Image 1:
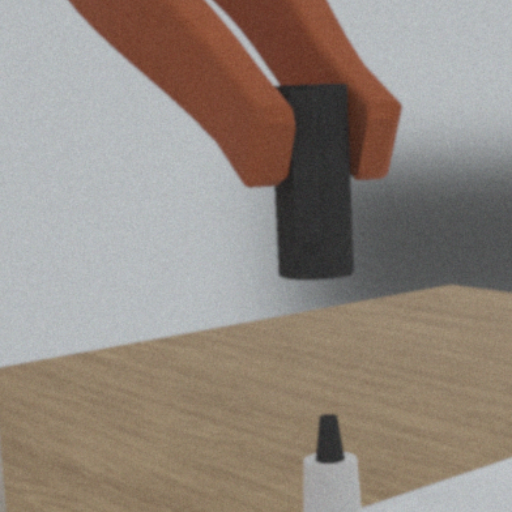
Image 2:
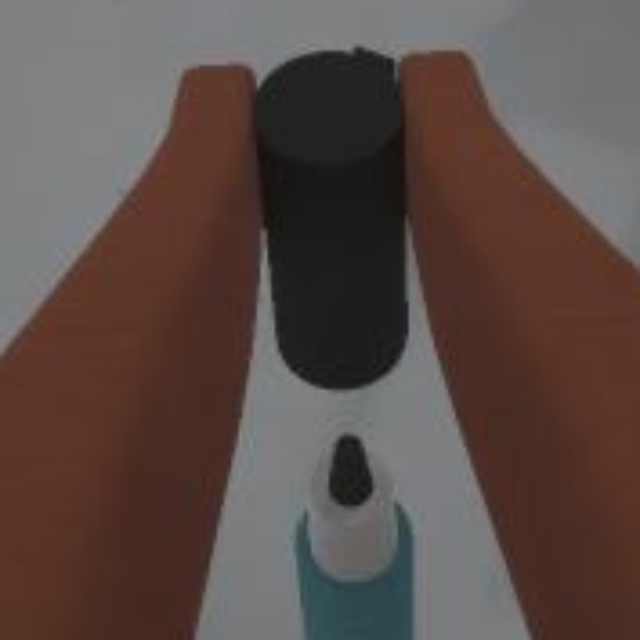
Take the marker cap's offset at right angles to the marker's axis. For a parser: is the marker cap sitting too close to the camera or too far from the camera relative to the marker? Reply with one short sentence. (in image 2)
It is too close to the camera.

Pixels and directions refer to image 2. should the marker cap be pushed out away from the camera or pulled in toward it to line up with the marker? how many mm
pushed out away from the camera, 2.7 mm

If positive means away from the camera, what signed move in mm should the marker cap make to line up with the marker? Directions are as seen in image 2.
+2.7 mm
